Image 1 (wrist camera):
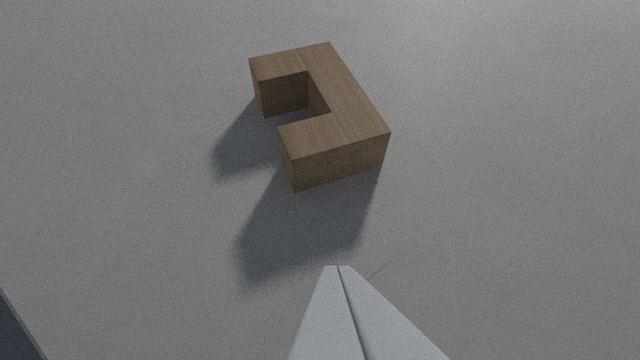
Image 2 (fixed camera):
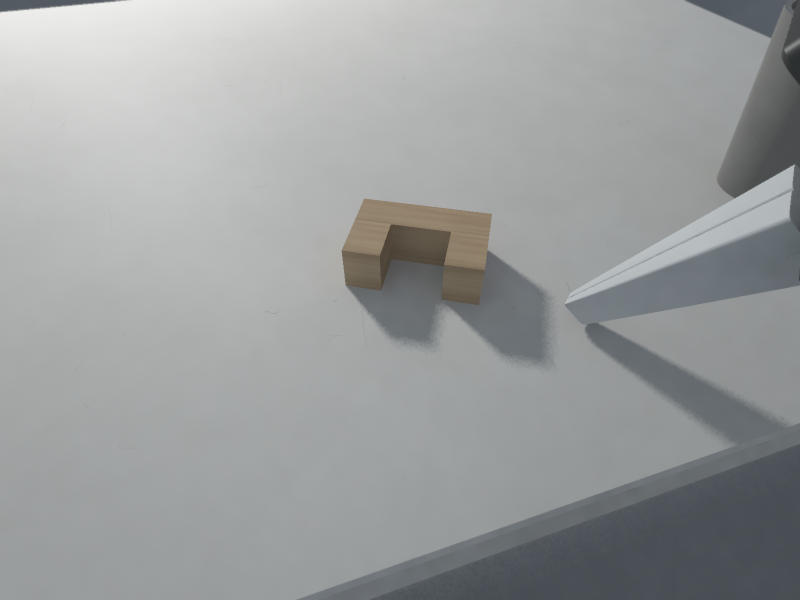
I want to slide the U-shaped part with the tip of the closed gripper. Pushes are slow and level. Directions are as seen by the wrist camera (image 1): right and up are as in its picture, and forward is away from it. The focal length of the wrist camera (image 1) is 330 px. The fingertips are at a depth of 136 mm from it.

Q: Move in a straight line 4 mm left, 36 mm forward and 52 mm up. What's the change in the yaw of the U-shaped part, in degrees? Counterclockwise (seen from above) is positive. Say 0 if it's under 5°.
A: 0

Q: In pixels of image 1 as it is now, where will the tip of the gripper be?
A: [324, 162]

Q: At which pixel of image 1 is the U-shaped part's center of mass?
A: [319, 109]

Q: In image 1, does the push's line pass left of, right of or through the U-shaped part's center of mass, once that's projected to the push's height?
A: Through it

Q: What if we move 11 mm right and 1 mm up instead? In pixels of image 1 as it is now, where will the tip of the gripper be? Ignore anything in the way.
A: [363, 281]
